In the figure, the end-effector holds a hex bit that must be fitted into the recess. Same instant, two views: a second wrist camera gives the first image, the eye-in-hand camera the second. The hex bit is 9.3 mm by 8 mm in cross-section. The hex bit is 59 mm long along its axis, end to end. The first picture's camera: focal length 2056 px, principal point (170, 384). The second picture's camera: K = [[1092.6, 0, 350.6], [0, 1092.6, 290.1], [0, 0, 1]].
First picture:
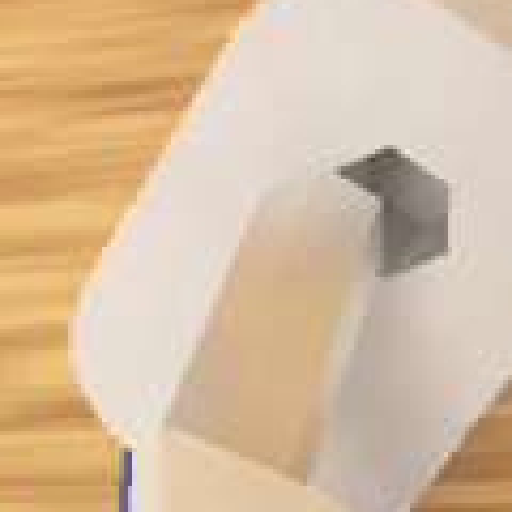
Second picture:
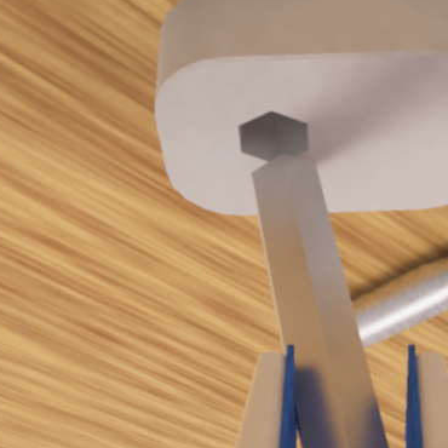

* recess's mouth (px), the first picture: (387, 213)
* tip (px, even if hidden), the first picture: (324, 219)
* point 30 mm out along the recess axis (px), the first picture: (251, 394)
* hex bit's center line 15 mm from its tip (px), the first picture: (275, 349)
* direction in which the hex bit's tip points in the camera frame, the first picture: [0.26, -0.60, 0.76]
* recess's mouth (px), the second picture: (273, 138)
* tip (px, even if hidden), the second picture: (284, 179)
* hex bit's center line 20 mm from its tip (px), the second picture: (309, 292)
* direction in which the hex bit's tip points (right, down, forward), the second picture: [-0.18, -0.70, 0.69]
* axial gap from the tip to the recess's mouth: 4.1 mm
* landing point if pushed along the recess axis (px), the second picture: (283, 155)
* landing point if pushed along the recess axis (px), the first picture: (341, 199)
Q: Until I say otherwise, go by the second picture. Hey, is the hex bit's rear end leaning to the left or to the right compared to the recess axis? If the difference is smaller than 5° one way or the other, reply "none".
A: right
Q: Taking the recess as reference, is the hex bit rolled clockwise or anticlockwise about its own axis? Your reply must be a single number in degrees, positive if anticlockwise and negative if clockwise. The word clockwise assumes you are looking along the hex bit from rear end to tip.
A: 0
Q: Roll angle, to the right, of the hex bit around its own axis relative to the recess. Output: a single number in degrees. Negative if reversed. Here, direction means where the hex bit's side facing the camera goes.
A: 0
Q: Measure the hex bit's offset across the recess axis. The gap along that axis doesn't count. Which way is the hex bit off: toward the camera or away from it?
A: Away from the camera, 3.2 mm.
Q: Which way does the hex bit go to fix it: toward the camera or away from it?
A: Toward the camera, 3.2 mm.
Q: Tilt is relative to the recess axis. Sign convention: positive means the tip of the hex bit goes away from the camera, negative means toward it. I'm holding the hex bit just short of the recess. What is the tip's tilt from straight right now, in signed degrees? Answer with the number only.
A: 10
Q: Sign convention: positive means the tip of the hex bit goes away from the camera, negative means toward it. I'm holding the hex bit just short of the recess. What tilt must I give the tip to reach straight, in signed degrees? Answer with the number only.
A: -10
